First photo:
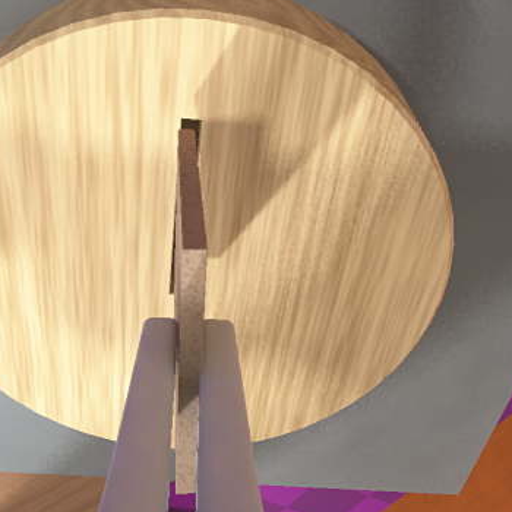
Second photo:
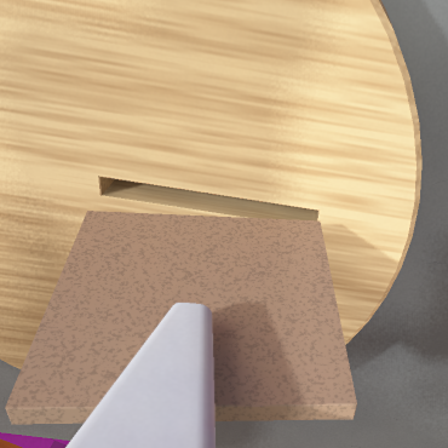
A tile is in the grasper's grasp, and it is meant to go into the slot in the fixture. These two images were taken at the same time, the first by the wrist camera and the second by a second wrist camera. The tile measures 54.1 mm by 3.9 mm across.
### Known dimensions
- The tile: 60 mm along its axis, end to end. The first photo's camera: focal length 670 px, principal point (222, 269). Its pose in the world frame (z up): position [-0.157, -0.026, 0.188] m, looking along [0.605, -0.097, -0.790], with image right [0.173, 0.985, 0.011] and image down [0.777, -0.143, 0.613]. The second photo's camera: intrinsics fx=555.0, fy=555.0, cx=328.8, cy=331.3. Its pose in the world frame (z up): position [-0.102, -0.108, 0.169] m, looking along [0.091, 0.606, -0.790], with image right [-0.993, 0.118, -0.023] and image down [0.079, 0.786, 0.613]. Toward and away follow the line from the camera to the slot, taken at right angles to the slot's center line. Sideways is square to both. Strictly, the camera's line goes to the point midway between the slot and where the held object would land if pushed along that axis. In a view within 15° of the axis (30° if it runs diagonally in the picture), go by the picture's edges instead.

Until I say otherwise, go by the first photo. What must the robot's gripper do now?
Tilt the tile's tail end 3° left and 8° away from the camera, pivoting on its leading end. Twist it 2° clockwise, as seen from its tail end. Shift the tile 1 mm away from the camera. Then slide it straight in.
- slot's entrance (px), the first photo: (184, 215)
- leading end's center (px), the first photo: (183, 233)
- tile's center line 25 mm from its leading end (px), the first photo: (185, 283)
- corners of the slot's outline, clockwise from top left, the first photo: (181, 118), (202, 120), (186, 294), (169, 293)
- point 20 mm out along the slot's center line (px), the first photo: (181, 260)
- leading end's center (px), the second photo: (207, 222)
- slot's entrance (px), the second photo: (210, 203)
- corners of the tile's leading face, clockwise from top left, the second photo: (87, 210), (320, 220), (318, 234), (90, 225)
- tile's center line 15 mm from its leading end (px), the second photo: (204, 257)
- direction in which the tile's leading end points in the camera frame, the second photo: [-0.12, -0.66, 0.74]
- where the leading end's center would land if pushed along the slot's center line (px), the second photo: (215, 204)
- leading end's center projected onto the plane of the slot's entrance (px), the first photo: (184, 211)
